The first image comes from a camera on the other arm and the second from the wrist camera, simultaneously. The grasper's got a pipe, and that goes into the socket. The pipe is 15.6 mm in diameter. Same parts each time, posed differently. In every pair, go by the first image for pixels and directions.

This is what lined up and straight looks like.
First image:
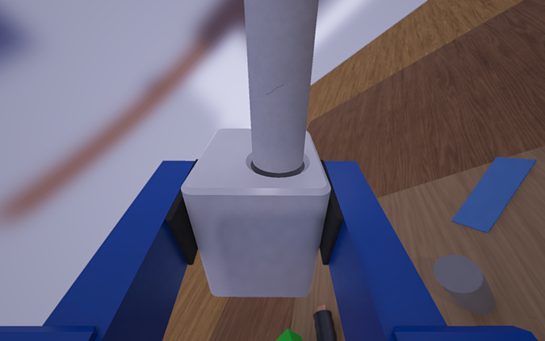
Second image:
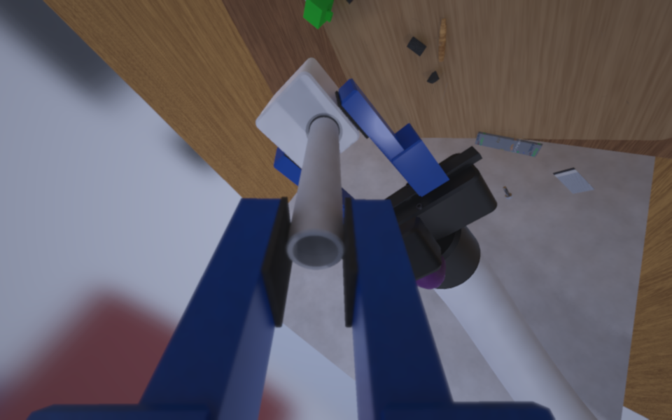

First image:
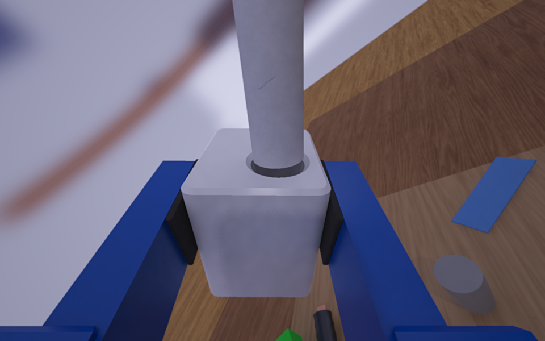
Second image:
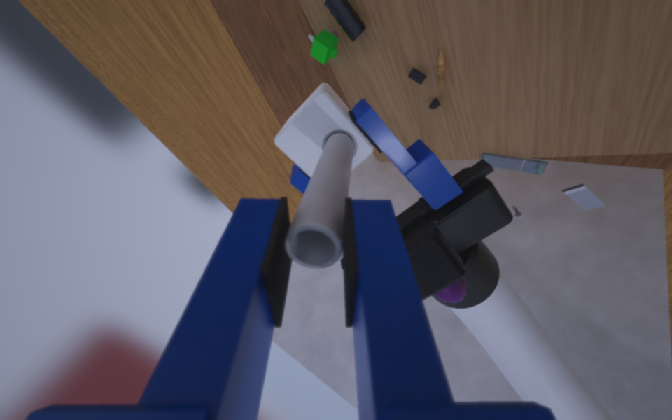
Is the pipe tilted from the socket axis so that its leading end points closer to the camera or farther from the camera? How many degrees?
closer, 4°

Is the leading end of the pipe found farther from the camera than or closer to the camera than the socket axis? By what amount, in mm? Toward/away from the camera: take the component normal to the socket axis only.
farther, 0.2 mm

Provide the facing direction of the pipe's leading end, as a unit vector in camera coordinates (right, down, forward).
[0.07, 0.88, 0.47]
